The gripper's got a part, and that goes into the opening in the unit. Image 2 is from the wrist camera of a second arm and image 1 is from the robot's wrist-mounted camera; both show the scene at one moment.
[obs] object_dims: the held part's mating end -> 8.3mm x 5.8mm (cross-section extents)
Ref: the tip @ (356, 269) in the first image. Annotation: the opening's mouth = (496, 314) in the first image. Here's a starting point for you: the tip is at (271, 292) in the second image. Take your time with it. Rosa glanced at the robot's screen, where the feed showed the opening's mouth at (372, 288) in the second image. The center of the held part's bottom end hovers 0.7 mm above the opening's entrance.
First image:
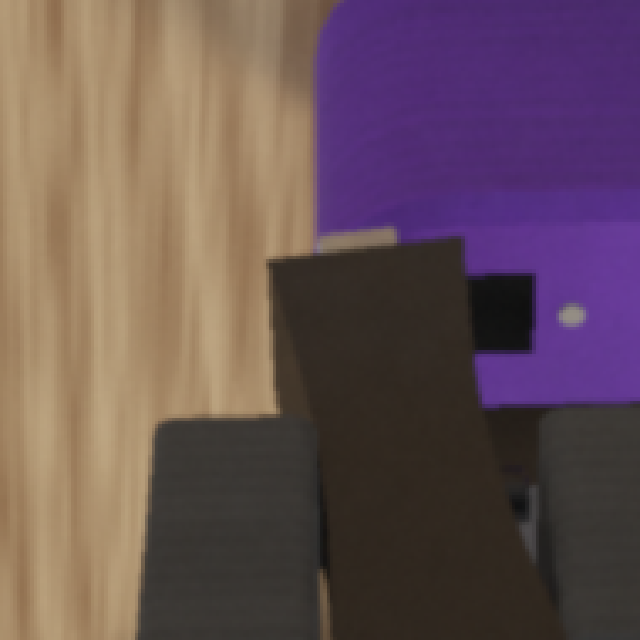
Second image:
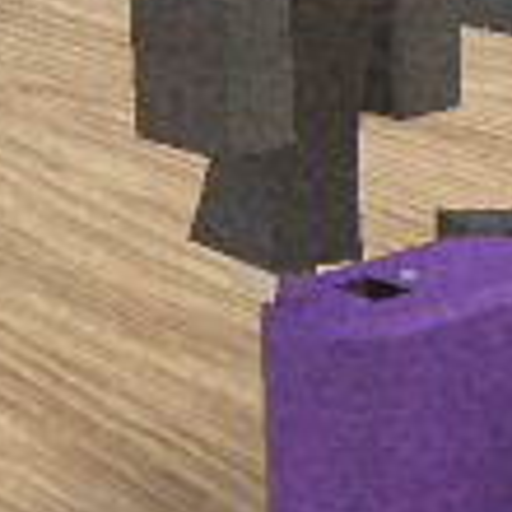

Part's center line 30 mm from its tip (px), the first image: (427, 616)
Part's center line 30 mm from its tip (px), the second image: (296, 39)
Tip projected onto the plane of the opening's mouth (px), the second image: (271, 298)
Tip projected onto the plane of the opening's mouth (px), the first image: (356, 262)
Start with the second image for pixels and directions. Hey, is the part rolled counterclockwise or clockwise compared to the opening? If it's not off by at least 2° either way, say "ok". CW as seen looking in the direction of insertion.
ok
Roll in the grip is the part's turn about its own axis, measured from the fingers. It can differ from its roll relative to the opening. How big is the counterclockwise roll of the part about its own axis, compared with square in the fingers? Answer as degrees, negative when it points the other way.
-0.2
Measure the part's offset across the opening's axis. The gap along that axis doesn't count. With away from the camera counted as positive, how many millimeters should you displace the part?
2.5 mm
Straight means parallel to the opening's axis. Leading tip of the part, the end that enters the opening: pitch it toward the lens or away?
Away
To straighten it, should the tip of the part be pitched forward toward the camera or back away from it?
The tip should be pitched back away from the camera.
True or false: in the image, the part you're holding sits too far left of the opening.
True
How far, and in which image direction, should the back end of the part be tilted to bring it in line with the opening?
7.4° to the left
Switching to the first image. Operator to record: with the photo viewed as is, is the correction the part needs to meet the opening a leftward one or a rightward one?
Rightward
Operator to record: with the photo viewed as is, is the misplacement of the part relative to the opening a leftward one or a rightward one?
Leftward
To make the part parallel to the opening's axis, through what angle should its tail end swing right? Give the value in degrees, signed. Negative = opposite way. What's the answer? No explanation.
-7.6
